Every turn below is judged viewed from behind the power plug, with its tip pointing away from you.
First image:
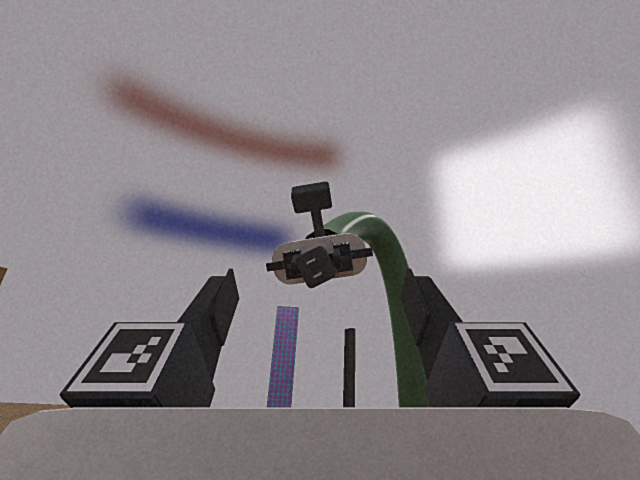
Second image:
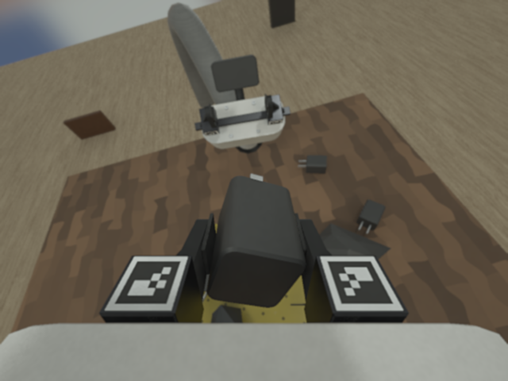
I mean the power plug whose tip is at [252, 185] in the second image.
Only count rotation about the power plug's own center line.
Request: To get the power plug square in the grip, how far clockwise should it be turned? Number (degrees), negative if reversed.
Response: -18
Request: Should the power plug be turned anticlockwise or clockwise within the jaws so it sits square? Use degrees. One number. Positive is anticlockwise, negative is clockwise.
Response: 18
